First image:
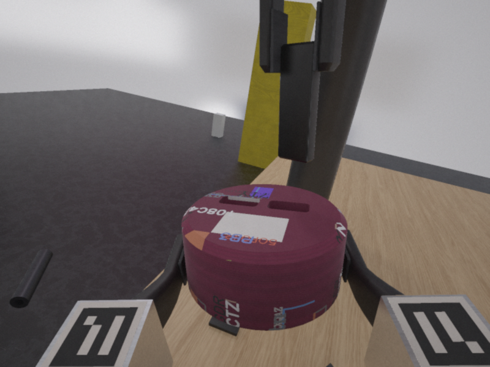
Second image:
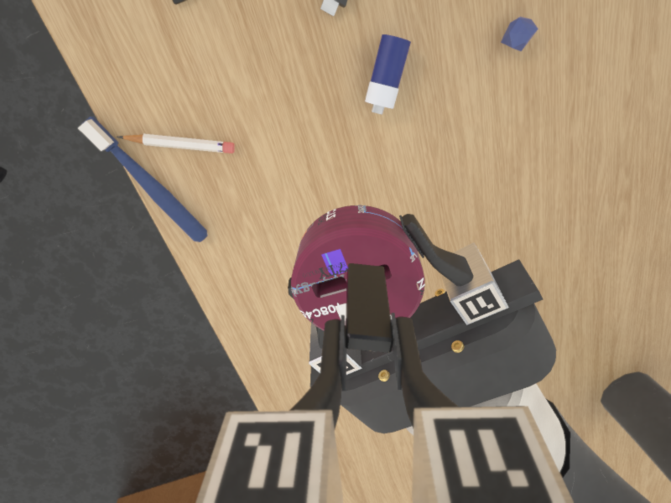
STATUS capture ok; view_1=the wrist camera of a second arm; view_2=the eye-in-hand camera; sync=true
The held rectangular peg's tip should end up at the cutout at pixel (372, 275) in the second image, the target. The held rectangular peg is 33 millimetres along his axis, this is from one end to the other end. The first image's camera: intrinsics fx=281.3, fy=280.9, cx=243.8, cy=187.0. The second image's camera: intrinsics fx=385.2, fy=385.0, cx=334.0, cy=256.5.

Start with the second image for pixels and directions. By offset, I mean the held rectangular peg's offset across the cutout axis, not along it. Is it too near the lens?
Yes
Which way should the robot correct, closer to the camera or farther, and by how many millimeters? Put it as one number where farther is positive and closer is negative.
+9.7 mm
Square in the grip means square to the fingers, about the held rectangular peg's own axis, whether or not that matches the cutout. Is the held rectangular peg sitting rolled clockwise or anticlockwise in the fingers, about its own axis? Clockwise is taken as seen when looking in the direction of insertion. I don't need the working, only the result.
Clockwise
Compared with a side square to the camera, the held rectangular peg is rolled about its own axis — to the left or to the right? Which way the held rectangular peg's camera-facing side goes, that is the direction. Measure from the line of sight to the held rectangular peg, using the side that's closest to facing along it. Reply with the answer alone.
Right
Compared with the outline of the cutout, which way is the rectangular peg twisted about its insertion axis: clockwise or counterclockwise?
It's twisted clockwise.
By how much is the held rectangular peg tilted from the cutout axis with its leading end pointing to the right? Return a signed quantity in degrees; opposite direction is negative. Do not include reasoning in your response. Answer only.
0
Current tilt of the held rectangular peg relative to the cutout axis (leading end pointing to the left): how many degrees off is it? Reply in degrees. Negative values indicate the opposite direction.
0
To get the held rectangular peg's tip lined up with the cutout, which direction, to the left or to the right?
Right
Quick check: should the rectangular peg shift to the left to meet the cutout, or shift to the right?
It should shift to the right.
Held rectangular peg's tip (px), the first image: (295, 159)
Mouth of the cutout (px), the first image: (288, 206)
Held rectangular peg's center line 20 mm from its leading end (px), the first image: (298, 92)
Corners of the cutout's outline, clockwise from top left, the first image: (270, 200), (310, 204), (308, 212), (266, 208)
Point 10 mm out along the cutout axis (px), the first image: (290, 174)
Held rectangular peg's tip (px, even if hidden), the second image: (365, 270)
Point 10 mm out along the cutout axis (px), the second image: (373, 292)
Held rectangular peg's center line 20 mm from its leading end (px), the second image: (367, 310)
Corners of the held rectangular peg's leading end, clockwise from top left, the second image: (350, 263), (381, 267), (380, 276), (349, 273)
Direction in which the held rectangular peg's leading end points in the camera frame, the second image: [0.04, -0.50, 0.87]
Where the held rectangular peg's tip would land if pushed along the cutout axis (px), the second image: (364, 251)
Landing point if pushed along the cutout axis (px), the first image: (293, 193)
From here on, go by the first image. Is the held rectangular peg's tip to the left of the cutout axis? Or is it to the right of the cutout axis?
Right
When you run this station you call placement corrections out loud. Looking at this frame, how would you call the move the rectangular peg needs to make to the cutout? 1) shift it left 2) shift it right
1
